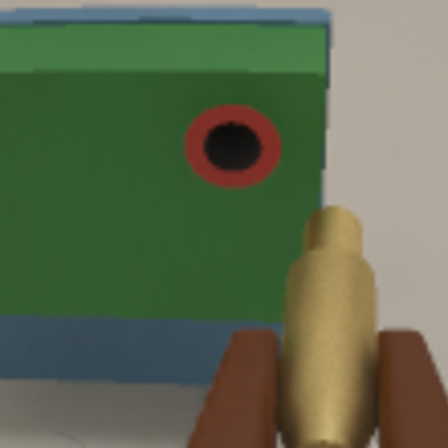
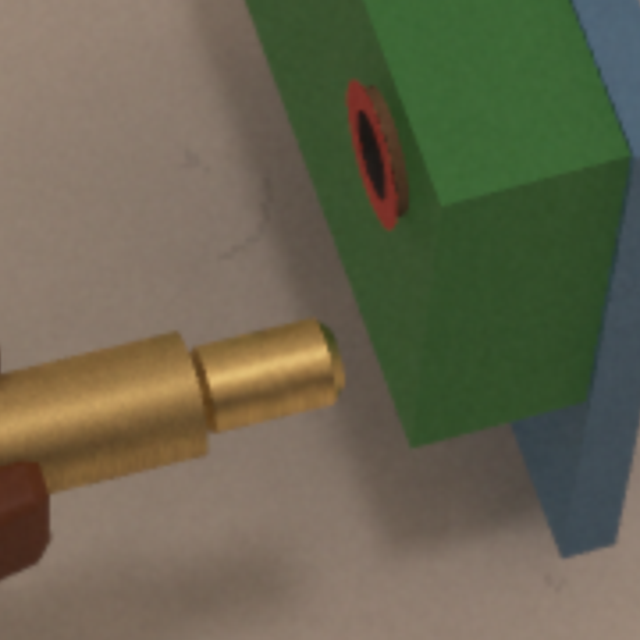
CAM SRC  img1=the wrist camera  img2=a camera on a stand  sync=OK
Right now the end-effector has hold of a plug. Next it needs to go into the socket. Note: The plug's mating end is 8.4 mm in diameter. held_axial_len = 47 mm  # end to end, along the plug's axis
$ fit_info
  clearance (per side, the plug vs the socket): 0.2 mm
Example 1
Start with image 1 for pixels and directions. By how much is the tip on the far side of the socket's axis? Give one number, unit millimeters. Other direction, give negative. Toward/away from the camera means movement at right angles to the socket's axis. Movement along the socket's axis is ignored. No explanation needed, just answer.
7.5

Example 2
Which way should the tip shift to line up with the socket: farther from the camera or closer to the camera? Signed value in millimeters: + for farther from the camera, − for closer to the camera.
-7.5

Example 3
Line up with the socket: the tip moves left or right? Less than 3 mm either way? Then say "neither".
left

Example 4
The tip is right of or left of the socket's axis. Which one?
right

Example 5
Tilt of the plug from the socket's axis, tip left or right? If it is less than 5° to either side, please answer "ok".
ok
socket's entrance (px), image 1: (232, 147)
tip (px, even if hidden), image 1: (333, 225)
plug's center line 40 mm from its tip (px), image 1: (326, 418)
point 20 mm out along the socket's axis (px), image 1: (220, 221)
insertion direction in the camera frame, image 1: [0.00, -0.68, 0.73]
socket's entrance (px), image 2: (372, 154)
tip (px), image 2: (335, 358)
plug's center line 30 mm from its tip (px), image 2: (24, 434)
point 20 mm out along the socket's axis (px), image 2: (166, 209)
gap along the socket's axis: 8.1 mm
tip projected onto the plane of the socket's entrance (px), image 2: (418, 335)
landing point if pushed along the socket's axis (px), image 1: (333, 196)
